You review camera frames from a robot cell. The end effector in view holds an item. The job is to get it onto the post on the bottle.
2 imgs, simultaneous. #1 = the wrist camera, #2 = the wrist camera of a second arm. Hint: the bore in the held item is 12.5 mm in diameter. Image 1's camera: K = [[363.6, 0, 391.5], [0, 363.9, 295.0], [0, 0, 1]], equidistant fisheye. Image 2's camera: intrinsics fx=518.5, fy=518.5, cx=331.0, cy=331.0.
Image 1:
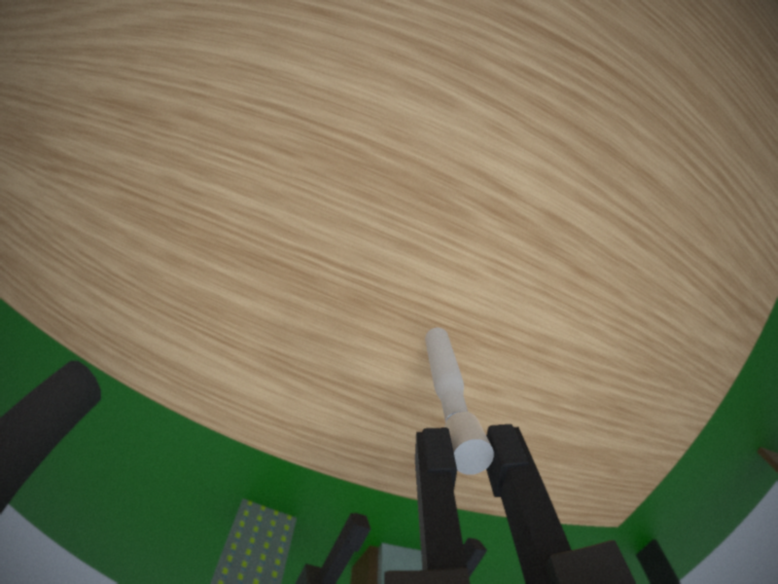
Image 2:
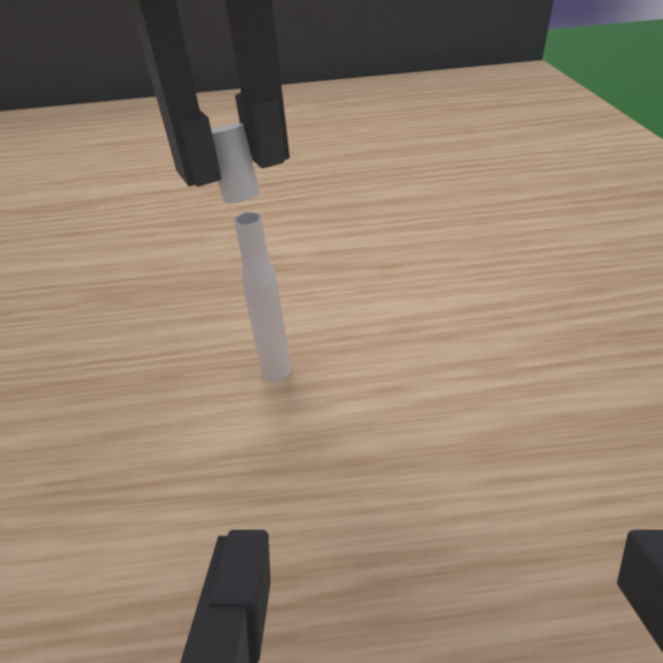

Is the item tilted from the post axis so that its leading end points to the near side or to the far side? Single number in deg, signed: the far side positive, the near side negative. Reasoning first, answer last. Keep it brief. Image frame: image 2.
If it were straight, the item would be seen about 64° from end-on
It's seen about 77° from end-on
Its tail end leans 77 - 64 = 13° to the far side, so its leading end points to the near side
Final answer: -13
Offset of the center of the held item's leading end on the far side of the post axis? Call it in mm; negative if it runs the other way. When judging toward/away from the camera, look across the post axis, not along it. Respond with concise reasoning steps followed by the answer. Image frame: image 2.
Image 2: leading end at (242, 197), post at (247, 218)
Image 1: leading end at (461, 427), post at (457, 421)
Let g be the gap along the axis, d the offset away from image 2's camera, and s the offset to the right in image 2
s ≈ -0.6 mm
In image 2 it looks 8.5 mm out along the axis: 0.88 g + 0.47 d = 8.5
In image 1 it looks 3.0 mm out along the axis: 0.64 g - 0.65 d + 0.41 s = 3.0
Solving: g = 8.1 mm, d = 3.0 mm
Final answer: 3.0
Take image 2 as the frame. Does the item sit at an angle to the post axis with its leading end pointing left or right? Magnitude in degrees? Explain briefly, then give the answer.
Leading end at (242, 197)
20 mm back along its center line: (227, 145)
If it were straight, that would be at (232, 147)
The difference has a component of 4.5 px left
At about 2.7 px/mm, that's 4.5 / 2.7 = 1.7 mm
Its tail end leans asin(1.7 / 20) = 5° that way, so its leading end points right
Final answer: 5° right
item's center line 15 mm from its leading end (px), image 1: (468, 443)
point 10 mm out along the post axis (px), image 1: (461, 435)
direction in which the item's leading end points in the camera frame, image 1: [0.02, -0.09, 1.00]
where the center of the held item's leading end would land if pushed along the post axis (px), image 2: (245, 215)
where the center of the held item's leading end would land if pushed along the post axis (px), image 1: (459, 416)
